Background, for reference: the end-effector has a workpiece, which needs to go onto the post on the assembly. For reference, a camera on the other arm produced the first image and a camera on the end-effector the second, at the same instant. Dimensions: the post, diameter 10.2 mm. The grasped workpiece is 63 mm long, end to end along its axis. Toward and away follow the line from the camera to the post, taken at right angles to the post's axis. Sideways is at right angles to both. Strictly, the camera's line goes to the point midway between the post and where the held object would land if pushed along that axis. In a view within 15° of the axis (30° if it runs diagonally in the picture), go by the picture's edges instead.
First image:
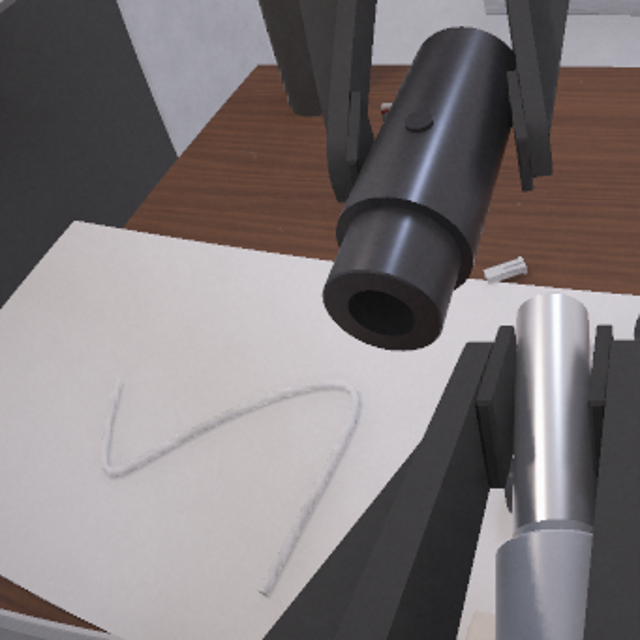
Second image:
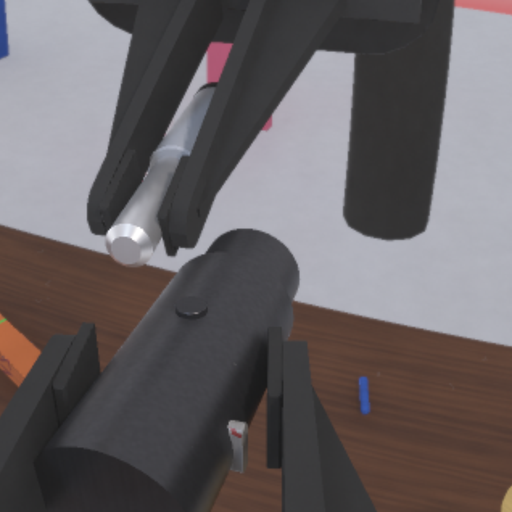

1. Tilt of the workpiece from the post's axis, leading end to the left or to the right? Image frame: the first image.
Left
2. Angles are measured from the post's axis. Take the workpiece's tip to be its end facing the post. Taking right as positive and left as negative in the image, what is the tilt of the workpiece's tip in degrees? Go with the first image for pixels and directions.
-7°
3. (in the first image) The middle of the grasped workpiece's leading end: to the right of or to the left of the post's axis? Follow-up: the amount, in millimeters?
Left, 25 mm
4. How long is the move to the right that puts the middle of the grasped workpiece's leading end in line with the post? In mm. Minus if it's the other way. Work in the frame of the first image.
+25
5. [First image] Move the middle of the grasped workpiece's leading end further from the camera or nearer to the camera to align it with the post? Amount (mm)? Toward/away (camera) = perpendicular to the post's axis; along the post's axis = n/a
Nearer, 7 mm
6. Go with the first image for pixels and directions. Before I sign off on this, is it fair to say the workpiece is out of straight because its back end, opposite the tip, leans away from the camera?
No
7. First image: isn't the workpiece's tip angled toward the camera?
no
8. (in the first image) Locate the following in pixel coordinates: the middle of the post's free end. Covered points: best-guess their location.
(552, 307)
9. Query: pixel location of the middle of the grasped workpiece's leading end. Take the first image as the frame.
(381, 313)
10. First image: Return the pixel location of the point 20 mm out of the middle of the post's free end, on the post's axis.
(552, 213)
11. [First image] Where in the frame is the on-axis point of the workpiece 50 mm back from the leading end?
(454, 111)
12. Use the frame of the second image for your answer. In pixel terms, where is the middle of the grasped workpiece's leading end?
(252, 271)
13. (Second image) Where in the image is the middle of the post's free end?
(126, 250)
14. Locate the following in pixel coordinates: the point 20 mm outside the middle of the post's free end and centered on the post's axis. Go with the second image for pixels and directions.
(92, 306)
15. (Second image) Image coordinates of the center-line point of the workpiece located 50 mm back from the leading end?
(148, 448)
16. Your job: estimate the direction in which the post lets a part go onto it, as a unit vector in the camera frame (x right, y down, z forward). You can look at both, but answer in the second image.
[0.15, -0.38, 0.91]
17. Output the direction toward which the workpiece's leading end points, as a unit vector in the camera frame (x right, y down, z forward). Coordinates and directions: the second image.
[0.29, -0.35, 0.89]
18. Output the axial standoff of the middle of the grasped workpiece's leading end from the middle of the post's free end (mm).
1 mm
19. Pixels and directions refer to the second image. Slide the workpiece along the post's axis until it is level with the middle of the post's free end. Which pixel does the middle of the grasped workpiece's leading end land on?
(253, 267)
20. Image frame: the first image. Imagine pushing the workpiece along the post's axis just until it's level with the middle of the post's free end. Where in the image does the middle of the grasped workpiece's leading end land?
(380, 320)
